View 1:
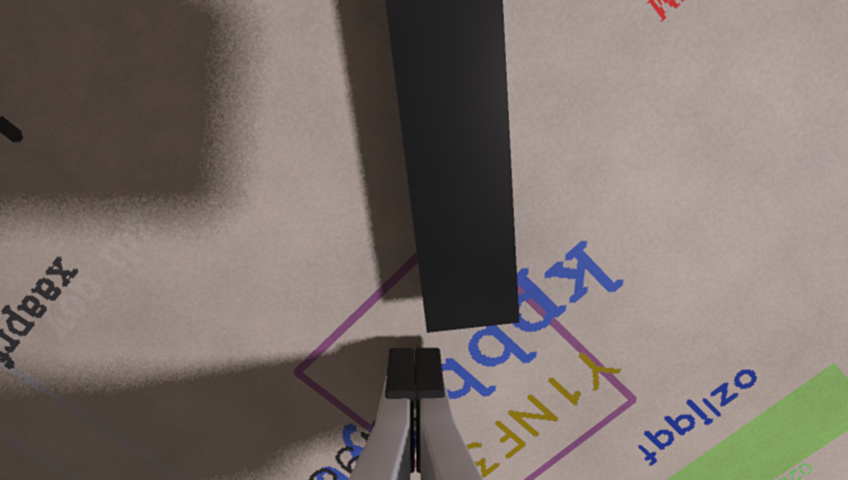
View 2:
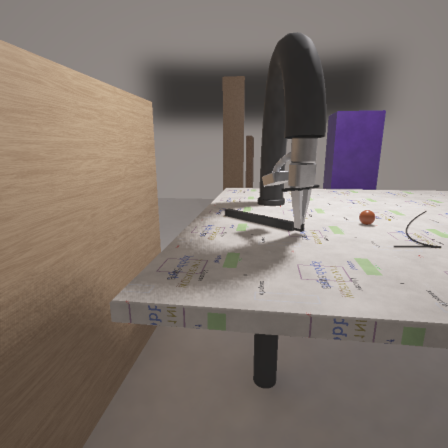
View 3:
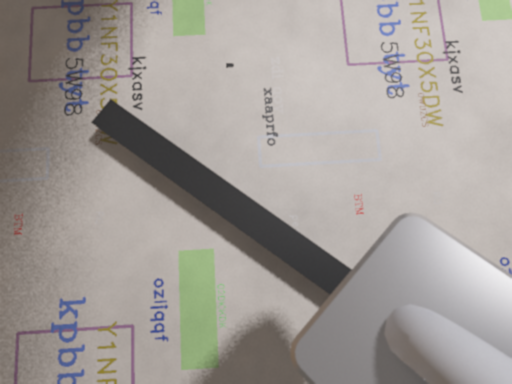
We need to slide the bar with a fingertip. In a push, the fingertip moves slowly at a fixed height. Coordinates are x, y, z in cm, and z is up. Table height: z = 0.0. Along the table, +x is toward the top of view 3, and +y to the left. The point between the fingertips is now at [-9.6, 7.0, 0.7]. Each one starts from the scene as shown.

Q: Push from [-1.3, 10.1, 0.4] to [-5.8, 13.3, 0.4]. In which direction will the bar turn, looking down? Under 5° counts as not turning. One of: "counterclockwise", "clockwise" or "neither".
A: clockwise

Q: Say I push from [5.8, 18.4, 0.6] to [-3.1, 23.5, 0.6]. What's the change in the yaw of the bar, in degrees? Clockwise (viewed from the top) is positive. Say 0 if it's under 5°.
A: -35

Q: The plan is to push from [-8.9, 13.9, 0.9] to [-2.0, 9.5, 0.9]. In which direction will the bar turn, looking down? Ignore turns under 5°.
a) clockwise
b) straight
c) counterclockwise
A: c

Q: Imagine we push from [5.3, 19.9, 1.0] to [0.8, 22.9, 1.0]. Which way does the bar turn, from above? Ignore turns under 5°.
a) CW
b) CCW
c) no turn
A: b

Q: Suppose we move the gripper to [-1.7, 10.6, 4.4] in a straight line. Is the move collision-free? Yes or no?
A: No

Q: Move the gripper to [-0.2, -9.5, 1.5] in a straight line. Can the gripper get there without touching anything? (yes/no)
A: no

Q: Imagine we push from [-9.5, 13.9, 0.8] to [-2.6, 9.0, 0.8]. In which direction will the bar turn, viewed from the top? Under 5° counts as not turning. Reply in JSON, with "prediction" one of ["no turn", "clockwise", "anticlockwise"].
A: {"prediction": "anticlockwise"}
